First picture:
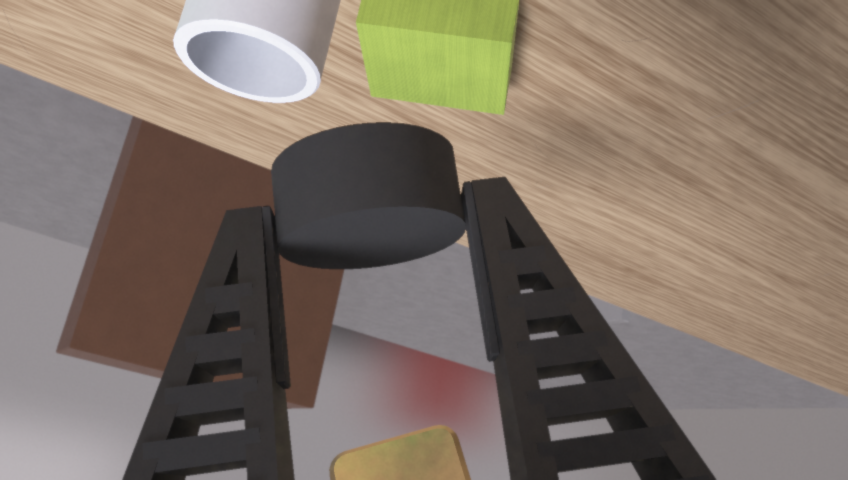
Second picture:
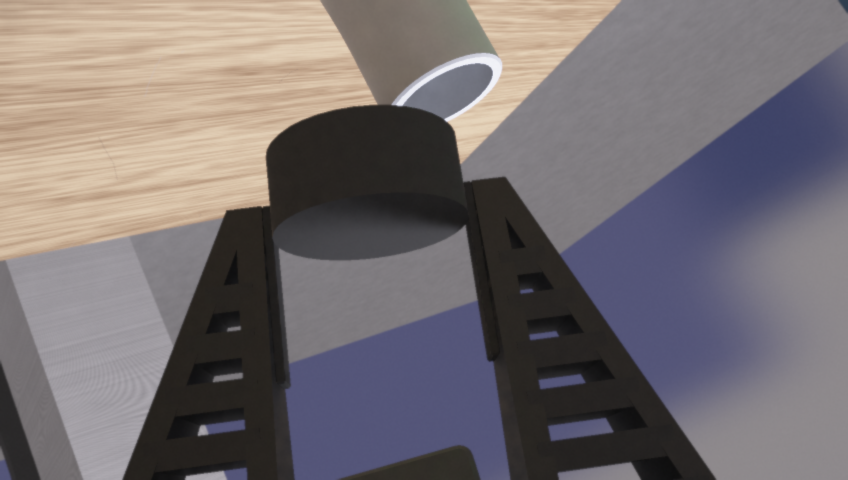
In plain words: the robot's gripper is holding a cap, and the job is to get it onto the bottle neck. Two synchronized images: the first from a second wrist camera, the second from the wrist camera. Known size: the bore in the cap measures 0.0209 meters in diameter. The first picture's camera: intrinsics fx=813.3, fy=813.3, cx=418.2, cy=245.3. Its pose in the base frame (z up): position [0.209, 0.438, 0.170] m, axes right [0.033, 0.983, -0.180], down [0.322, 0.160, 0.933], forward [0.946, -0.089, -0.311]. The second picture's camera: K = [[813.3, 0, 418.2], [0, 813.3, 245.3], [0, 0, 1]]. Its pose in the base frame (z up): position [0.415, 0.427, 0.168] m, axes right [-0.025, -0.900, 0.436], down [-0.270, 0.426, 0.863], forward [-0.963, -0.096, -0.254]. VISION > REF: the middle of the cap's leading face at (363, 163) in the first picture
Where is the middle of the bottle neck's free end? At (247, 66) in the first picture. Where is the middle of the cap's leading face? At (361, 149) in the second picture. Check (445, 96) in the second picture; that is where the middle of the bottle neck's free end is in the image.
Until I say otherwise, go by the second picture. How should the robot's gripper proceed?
Swing the cap's back end 18 degrees to the right and 5 degrees further from the camera, pivoting on its leading end. Shift the cap 14 mm to the right and 13 mm further from the camera. Then slide it straight on.
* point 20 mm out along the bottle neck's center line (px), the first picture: (207, 204)
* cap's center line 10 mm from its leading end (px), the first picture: (371, 229)
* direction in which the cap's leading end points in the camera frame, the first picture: [-0.13, -0.95, 0.30]
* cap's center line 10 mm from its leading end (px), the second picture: (370, 218)
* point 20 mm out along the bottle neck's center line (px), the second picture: (507, 208)
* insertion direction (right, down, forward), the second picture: [-0.44, -0.86, 0.25]
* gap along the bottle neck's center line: 7 mm
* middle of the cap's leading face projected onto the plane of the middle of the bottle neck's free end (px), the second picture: (341, 109)
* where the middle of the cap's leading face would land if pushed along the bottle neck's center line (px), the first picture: (372, 121)
